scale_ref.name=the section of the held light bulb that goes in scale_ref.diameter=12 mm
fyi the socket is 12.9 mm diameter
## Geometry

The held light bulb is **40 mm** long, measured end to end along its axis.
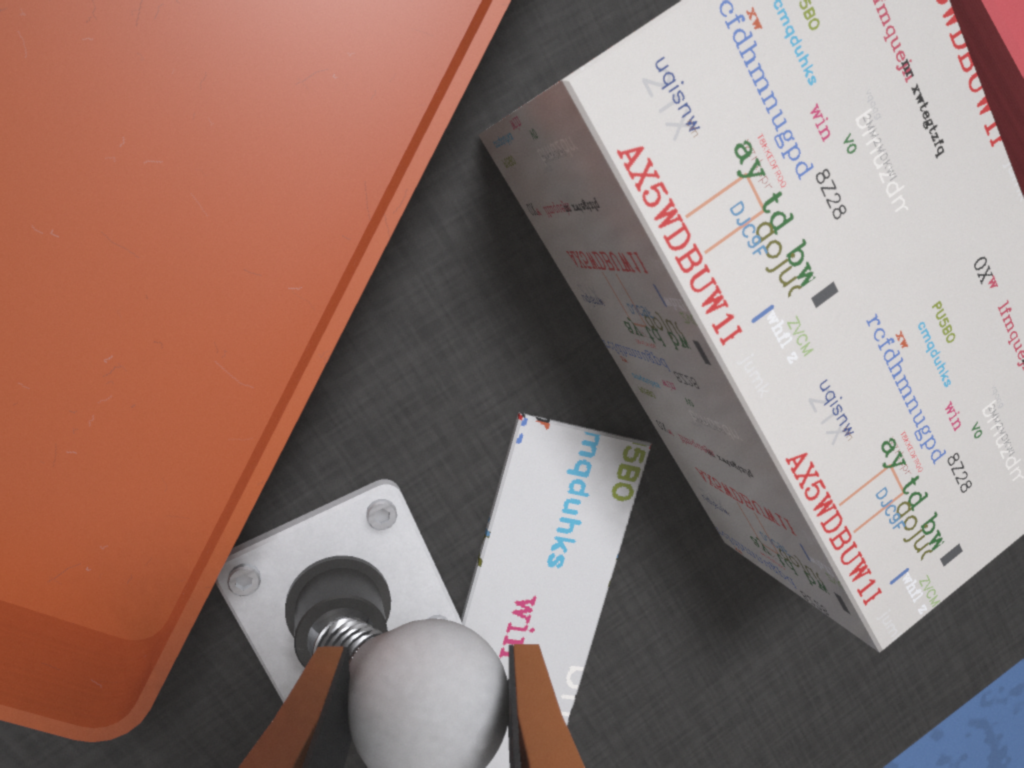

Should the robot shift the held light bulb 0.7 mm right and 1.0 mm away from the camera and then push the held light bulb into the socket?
Not yet. Swing the held light bulb's rear end 30° left, pivoting on its leading end. Then make that move, and slide it straight in.
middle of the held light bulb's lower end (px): [338, 646]
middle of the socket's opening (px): [341, 639]
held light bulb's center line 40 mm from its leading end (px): [483, 736]
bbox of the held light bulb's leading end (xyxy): [311, 615, 364, 676]
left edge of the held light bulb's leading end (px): [311, 658]
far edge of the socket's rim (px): [344, 669]
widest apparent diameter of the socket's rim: 69 px
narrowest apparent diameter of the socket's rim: 60 px
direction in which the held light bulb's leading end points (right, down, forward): [-0.71, -0.09, 0.70]
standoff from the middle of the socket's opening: 4.2 mm
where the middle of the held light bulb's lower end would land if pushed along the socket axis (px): [337, 634]
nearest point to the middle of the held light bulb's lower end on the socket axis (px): [342, 650]
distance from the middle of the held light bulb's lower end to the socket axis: 1.2 mm
